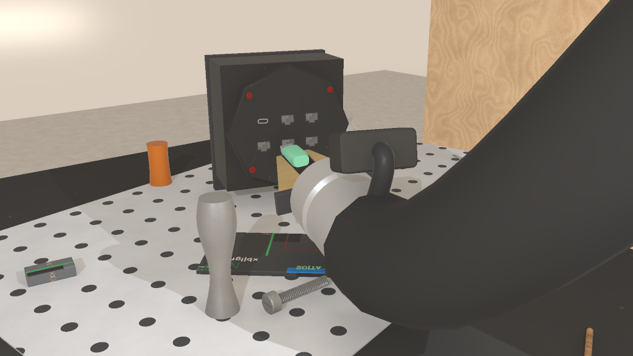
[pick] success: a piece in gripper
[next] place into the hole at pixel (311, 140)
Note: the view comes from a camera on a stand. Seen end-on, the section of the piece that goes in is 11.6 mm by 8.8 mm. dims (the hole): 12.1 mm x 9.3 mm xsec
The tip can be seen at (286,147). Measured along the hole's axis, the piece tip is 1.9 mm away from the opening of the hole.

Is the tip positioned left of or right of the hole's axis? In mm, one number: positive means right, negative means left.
-28

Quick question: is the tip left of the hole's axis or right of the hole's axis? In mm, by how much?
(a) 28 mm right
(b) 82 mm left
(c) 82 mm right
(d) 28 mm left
d

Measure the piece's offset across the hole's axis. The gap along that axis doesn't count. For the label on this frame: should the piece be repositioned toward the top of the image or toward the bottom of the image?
Top

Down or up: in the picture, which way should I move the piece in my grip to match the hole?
up

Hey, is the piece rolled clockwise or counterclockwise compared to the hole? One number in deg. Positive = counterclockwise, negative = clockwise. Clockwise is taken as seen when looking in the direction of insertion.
+6
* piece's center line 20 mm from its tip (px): (292,153)
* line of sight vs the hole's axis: 25 degrees
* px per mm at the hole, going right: 0.9
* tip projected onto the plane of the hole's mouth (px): (285,147)
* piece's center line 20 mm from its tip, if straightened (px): (292,153)
